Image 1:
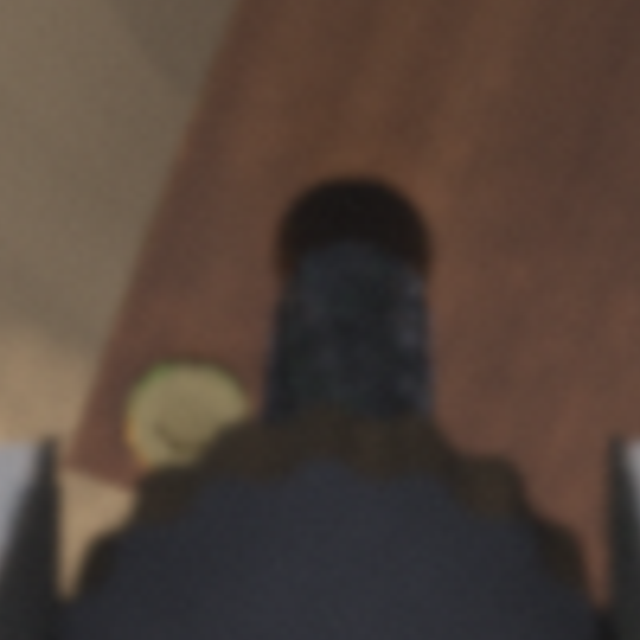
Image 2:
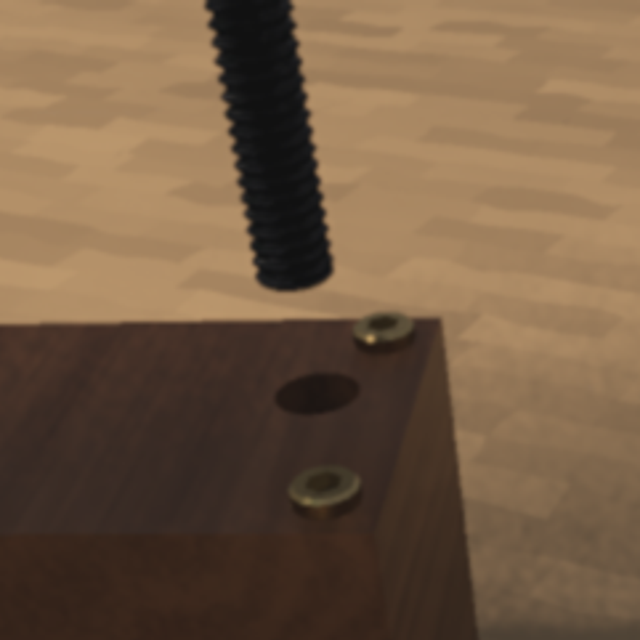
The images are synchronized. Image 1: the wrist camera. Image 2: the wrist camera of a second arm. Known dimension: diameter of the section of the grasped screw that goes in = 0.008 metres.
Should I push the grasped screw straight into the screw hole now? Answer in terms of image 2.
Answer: Yes. It's lined up and straight, so slide it straight in.
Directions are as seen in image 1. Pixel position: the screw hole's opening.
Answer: (352, 254)
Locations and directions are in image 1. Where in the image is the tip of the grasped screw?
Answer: (351, 317)
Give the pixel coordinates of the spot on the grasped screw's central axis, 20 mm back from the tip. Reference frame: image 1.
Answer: (346, 433)
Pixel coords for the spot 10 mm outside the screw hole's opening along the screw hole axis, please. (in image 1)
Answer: (350, 299)
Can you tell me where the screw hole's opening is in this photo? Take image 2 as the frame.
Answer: (317, 393)
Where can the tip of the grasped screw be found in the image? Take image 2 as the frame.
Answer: (295, 276)
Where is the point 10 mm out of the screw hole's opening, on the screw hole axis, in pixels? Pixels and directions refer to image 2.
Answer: (302, 304)
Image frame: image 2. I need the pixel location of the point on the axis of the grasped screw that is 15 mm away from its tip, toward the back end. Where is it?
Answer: (269, 125)
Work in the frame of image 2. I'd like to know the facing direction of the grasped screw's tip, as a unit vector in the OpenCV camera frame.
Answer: [0.06, 0.79, 0.61]
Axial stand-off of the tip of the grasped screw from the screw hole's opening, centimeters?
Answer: 1.31 cm
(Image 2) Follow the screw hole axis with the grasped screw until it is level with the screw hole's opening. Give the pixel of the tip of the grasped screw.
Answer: (316, 393)
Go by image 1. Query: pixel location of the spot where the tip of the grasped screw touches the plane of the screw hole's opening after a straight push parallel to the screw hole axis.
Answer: (354, 256)
